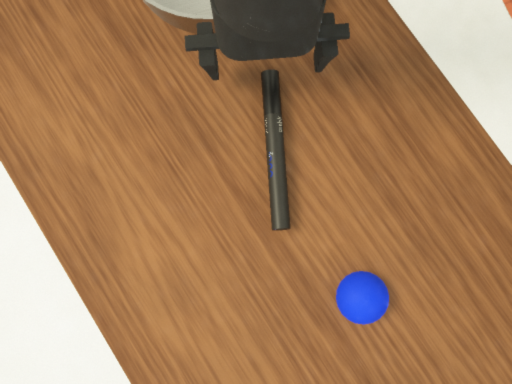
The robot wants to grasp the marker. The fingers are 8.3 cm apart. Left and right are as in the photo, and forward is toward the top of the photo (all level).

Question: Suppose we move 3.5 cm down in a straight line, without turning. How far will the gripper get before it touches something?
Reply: About 2.2 cm
